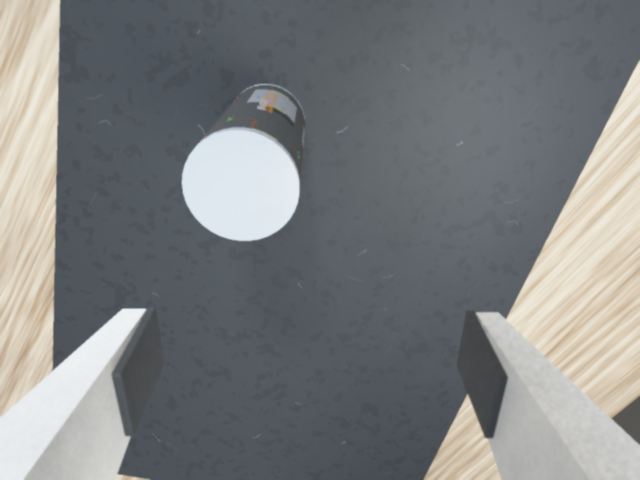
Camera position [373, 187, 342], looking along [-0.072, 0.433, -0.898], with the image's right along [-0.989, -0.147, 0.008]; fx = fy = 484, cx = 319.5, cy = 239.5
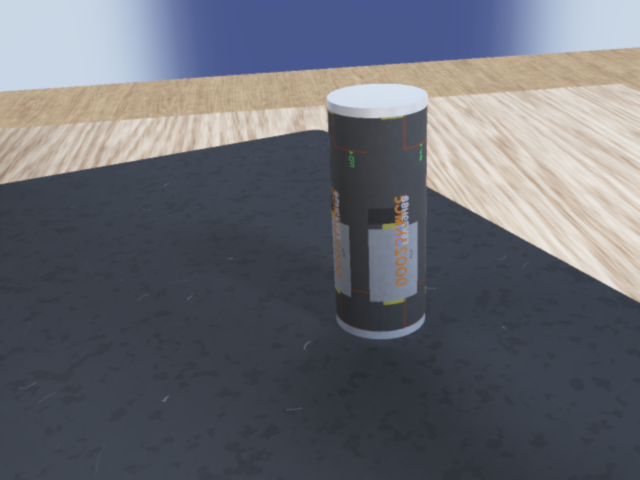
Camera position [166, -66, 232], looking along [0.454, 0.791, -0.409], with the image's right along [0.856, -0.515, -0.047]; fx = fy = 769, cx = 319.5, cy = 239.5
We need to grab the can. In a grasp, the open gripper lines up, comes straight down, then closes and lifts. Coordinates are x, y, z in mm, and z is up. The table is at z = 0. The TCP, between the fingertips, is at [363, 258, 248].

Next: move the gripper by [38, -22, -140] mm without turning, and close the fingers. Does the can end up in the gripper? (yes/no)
no
